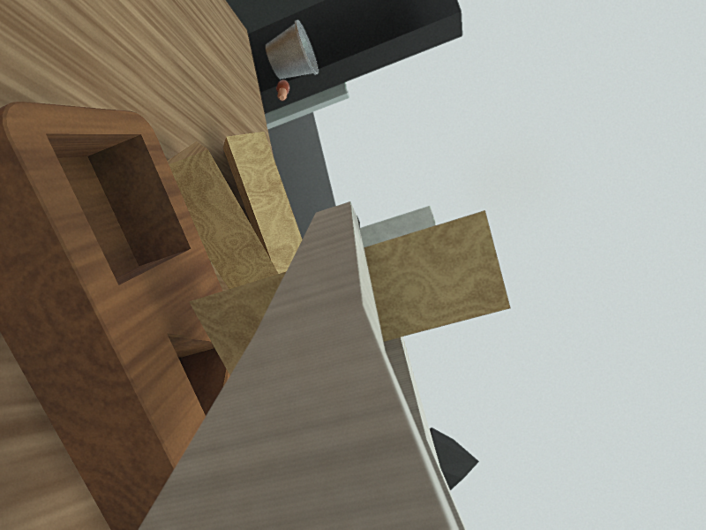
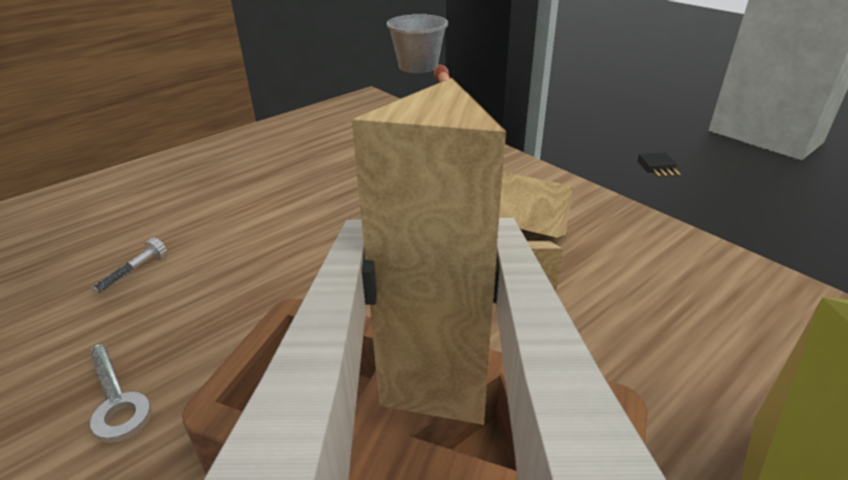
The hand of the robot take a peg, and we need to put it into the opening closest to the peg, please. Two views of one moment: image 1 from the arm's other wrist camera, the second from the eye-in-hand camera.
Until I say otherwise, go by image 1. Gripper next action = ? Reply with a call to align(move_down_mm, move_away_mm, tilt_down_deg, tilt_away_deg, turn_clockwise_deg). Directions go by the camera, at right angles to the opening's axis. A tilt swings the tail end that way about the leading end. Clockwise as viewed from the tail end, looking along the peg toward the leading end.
align(10.3, 5.1, 0, 0, 8)
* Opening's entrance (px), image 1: x=208, y=370
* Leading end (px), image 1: x=221, y=327
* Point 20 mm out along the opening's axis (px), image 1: x=271, y=353
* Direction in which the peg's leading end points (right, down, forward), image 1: [-0.94, 0.28, 0.21]
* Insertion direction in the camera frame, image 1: [-0.94, 0.28, 0.21]
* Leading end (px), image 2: x=437, y=390
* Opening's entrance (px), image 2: x=481, y=425
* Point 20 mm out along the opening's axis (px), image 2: x=485, y=371
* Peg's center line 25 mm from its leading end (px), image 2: x=436, y=316
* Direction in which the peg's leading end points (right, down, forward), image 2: [0.02, 0.81, 0.58]
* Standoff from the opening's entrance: 10.1 mm
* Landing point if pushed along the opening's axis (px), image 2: x=437, y=416
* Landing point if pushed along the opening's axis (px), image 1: x=189, y=337
